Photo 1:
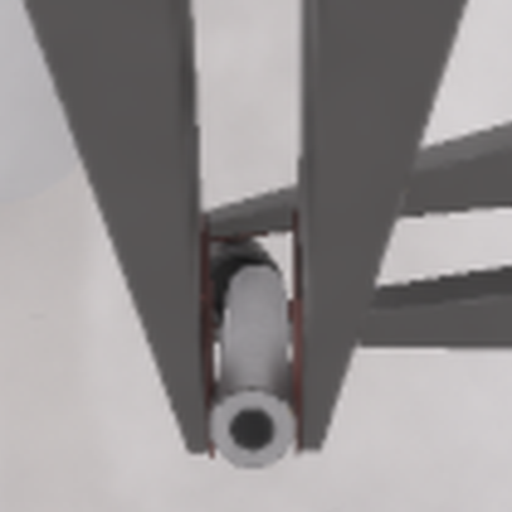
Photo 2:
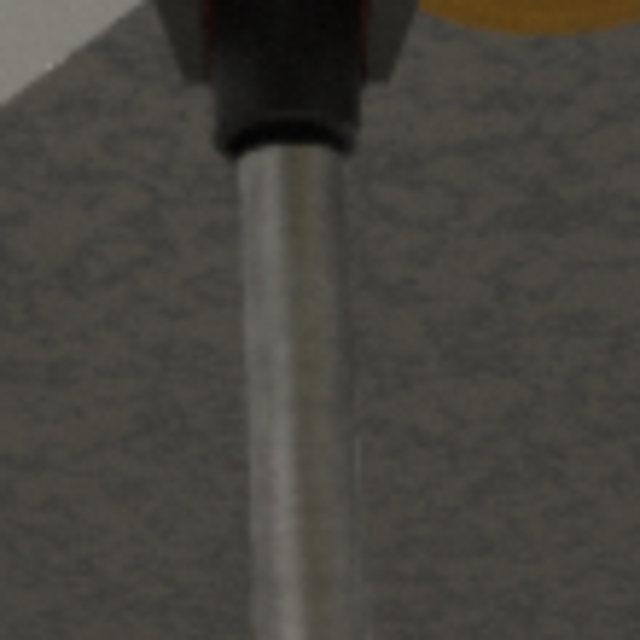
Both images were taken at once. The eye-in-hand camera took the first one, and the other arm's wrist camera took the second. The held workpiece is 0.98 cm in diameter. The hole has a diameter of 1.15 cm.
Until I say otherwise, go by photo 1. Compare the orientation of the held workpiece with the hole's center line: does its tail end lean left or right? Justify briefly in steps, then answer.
Leading end at [257, 293]
50 mm back along its center line: [254, 372]
If it were straight, that would be at [289, 352]
The difference has a component of 35.1 px left
At about 7.59 px/mm, that's 35.1 / 7.59 = 4.6 mm
Its tail end leans asin(4.6 / 50) = 5° that way, so its leading end points right
Final answer: Left
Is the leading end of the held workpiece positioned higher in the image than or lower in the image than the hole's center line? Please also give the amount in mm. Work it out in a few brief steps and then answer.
Leading end at [257, 293], hole at [241, 289]
Gap along the axis ≈ 2.7 mm
Pushed straight in, it lands at [256, 291]
Its miss has a component of 1.7 px down in the image
Scale that way ≈ 5.84 px/mm
Offset = 1.7 / 5.84 = 0.3 mm
Final answer: Lower, 0.3 mm
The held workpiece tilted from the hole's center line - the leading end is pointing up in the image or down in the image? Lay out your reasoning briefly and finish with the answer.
Leading end at [257, 293]
50 mm back along its center line: [254, 372]
If it were straight, that would be at [289, 352]
The difference has a component of 19.6 px down in the image
At about 7.4 px/mm, that's 19.6 / 7.4 = 2.6 mm
Its tail end leans asin(2.6 / 50) = 3° that way, so its leading end points up in the image
Final answer: Up
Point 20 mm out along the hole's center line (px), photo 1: [251, 309]
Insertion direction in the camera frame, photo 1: [-0.07, -0.23, 0.97]
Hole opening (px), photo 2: [285, 145]
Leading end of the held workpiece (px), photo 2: [291, 161]
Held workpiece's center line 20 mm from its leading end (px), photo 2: [300, 373]
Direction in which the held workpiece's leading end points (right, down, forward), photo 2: [-0.03, -0.93, 0.36]
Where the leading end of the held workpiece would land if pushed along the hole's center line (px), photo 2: [291, 135]
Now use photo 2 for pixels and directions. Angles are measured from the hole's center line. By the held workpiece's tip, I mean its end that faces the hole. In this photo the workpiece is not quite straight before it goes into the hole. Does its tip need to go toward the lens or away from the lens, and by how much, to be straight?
Away from the lens, 6°
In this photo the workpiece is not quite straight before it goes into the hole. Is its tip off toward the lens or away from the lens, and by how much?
Toward the lens, 6°
